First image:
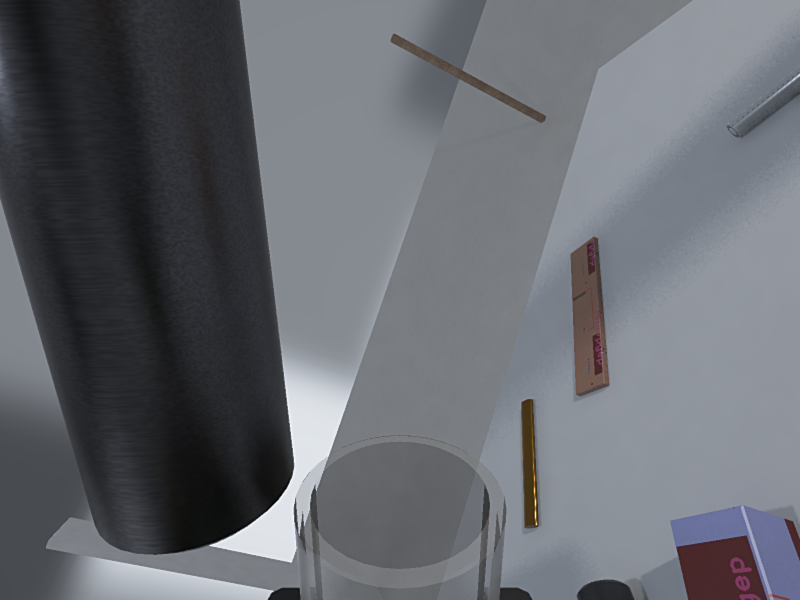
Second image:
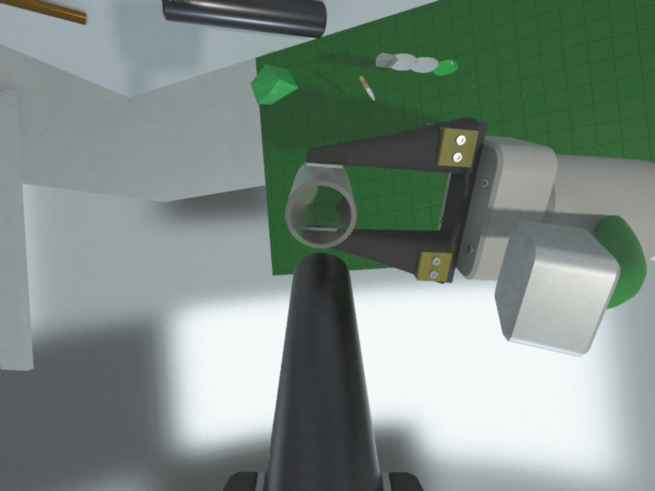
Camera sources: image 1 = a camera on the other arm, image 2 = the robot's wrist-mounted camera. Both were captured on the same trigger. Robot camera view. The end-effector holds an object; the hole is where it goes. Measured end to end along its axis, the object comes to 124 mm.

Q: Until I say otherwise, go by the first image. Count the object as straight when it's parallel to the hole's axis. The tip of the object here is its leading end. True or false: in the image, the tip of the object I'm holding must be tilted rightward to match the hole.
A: False

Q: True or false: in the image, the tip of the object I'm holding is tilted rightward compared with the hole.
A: True

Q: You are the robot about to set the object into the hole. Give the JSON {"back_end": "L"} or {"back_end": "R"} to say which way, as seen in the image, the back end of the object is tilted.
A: {"back_end": "L"}

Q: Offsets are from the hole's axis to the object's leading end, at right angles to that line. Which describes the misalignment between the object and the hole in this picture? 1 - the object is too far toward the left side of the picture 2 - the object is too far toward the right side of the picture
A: 1
